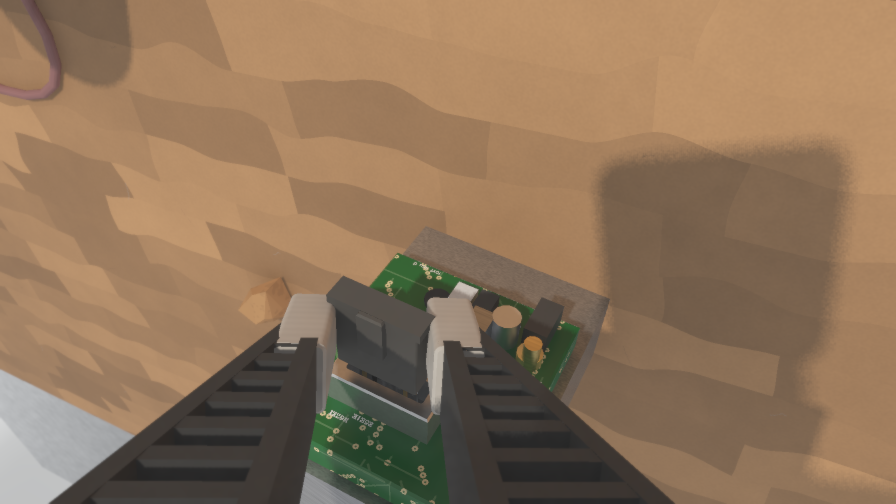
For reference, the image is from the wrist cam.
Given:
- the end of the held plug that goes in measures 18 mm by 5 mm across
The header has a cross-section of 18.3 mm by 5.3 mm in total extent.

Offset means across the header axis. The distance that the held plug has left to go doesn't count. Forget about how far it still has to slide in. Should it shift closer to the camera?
No
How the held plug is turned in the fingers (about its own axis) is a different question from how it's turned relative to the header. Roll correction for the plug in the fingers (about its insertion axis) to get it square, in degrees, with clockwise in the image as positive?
-30°
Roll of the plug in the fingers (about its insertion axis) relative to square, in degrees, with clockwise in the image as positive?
30°
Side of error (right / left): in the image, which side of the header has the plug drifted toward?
Left
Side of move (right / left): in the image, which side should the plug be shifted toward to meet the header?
Right
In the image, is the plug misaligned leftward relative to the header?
Yes
